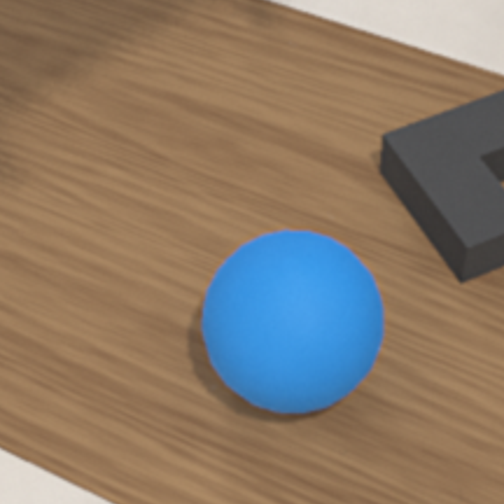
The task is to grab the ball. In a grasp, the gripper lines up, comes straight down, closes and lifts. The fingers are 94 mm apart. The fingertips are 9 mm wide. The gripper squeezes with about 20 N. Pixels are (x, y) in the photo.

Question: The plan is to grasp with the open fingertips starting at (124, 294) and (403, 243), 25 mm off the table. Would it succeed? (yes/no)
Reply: no
